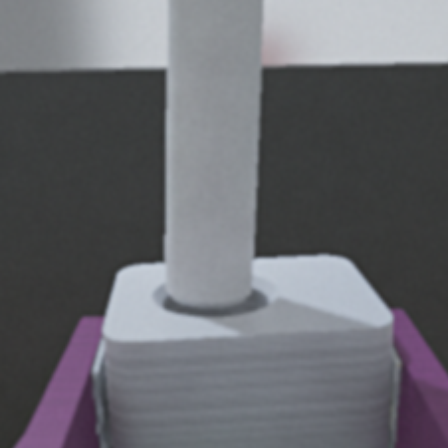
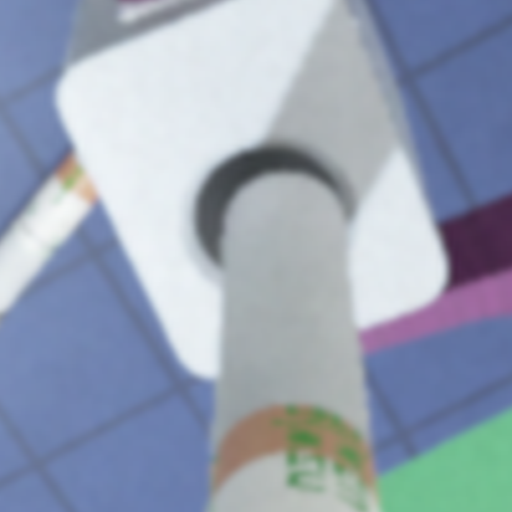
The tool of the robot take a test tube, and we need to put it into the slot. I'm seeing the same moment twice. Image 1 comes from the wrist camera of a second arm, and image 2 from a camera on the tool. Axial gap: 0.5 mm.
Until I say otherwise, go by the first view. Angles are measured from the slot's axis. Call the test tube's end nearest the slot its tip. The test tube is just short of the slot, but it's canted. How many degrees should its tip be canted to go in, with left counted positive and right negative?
-3°
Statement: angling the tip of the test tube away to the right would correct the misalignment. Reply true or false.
true
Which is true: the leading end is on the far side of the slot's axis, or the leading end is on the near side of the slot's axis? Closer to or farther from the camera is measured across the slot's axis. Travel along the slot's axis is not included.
near side
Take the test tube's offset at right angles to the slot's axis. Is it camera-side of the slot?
Yes.
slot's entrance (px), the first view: [215, 292]
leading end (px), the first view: [208, 293]
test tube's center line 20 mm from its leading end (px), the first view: [211, 165]
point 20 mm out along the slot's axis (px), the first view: [210, 166]
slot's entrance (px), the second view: [268, 222]
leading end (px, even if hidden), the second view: [284, 227]
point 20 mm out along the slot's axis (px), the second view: [274, 304]
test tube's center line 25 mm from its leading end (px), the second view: [287, 321]
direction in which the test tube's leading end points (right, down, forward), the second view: [0.03, -0.49, 0.87]
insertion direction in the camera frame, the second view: [0.00, -0.53, 0.85]
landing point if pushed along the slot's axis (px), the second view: [284, 225]
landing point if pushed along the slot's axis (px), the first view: [208, 296]
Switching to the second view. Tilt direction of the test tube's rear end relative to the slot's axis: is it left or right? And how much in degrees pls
1° left
